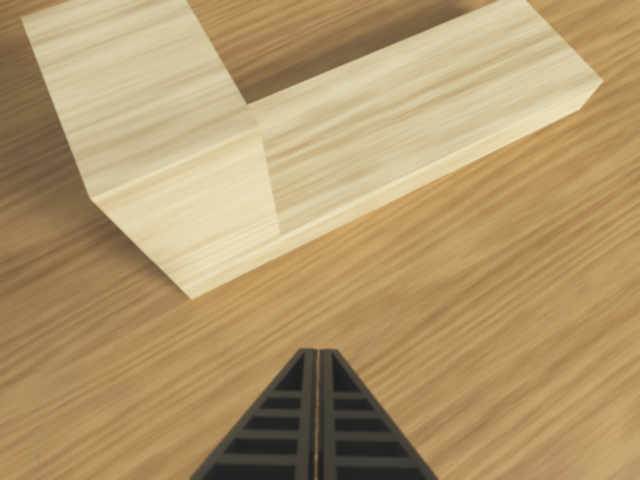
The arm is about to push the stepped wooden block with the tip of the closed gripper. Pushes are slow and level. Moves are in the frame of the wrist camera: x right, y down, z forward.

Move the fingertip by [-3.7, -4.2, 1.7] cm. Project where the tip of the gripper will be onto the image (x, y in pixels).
[169, 184]

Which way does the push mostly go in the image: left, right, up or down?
up

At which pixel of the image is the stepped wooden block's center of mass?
[303, 135]

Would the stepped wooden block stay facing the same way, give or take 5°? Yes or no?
No

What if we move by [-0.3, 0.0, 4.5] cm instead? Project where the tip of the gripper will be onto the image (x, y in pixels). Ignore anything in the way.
[309, 332]

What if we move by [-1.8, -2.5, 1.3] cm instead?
[242, 257]
